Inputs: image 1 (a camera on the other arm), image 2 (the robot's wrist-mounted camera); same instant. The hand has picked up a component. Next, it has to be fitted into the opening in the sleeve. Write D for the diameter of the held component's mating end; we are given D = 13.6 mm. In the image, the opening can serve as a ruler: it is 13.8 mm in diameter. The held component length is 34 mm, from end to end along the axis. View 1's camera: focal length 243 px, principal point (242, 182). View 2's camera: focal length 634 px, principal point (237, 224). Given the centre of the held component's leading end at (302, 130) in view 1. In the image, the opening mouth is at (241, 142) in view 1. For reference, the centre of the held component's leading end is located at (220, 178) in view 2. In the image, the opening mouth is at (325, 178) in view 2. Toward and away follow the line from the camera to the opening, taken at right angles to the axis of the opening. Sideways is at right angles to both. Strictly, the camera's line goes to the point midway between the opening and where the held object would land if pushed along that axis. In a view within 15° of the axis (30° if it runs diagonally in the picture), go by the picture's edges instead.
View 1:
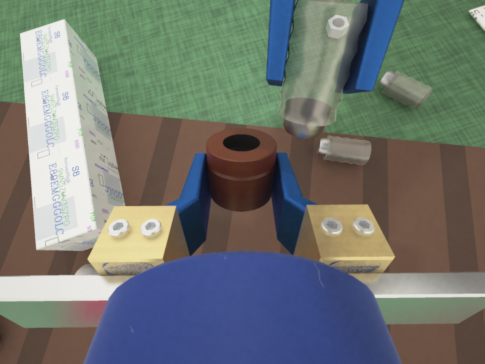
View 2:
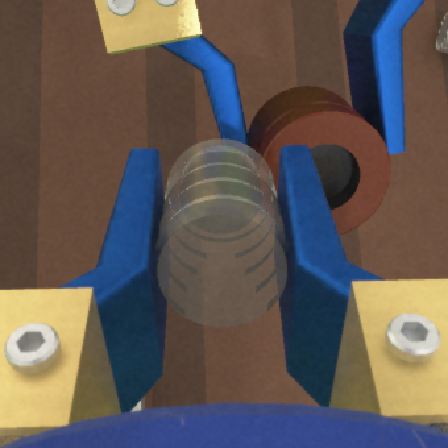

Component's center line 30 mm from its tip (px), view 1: (327, 20)
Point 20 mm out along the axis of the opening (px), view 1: (241, 85)
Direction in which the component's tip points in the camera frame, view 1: [-0.07, 0.80, 0.59]
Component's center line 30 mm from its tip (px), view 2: (222, 258)
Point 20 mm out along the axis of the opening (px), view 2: (351, 220)
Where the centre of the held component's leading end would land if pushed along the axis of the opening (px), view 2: (217, 163)
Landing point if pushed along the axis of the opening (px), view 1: (298, 152)
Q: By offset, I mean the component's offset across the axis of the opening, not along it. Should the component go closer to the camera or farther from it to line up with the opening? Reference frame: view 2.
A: Farther
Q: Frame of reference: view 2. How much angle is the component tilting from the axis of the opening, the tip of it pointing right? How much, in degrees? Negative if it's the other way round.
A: 3
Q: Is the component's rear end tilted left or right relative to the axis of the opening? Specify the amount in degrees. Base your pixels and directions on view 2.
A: Left, 3°
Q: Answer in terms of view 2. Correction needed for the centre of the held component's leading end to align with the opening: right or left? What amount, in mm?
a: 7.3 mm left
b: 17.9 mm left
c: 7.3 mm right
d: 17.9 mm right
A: d
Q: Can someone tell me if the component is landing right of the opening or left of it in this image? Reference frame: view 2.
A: It's landing left of it.
